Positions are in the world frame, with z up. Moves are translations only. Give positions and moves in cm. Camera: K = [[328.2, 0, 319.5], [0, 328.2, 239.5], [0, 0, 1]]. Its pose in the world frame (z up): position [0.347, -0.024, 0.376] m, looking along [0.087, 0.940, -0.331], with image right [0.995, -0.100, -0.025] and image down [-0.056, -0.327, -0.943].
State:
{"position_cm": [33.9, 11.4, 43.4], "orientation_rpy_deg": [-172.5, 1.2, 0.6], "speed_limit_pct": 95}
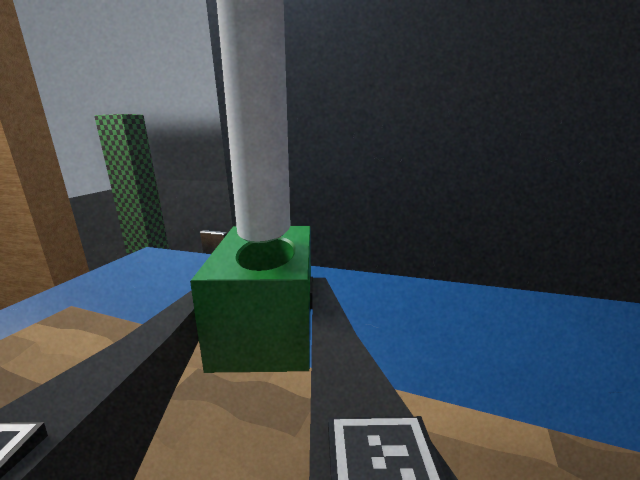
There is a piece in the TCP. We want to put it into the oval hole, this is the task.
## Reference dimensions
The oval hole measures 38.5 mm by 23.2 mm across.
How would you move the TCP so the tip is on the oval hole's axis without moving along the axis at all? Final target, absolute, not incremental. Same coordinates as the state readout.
[33.9, 11.3, 43.4]
